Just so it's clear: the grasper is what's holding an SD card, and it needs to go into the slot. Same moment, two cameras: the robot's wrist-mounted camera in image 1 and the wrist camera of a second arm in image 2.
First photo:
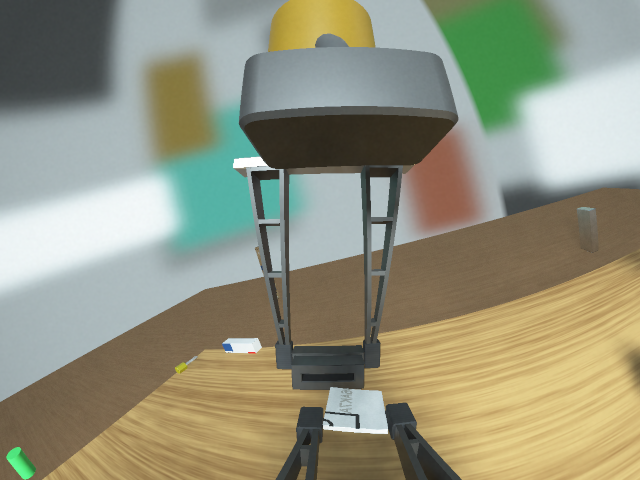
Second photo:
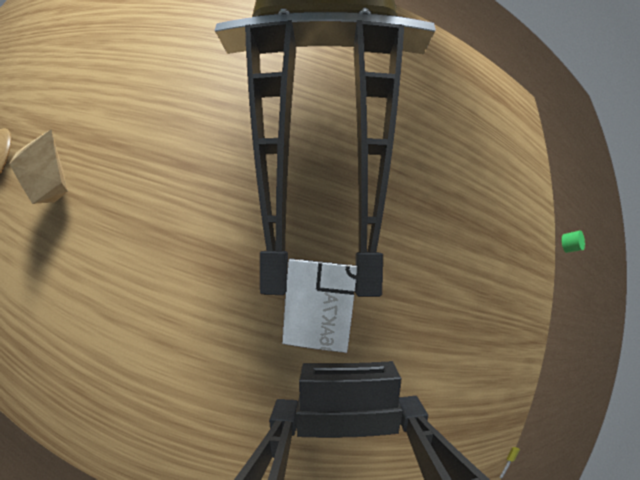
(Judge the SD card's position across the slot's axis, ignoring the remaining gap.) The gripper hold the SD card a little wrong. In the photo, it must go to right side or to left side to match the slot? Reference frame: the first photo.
Left side

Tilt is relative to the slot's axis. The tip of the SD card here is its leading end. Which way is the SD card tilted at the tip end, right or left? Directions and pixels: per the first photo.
Right

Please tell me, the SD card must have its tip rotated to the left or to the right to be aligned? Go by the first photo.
To the left.

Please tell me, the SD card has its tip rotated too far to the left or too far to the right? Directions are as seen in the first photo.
Too far to the right.

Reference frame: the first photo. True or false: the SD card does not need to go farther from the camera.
True

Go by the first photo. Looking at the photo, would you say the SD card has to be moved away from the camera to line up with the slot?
No

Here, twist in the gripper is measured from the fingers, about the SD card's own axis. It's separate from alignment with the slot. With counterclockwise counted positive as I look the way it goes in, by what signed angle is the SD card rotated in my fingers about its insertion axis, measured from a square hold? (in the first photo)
-6°

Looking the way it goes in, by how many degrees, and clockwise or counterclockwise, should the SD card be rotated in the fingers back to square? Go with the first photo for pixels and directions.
It should be rotated 6° counterclockwise back to square.

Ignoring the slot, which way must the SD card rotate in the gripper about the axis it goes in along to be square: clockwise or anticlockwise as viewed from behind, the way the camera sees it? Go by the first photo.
anticlockwise

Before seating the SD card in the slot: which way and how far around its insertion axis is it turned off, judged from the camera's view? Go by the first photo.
clockwise 6°

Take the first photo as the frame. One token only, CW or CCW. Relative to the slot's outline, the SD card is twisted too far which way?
CW

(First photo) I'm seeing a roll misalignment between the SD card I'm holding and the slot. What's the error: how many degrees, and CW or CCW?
6° CW
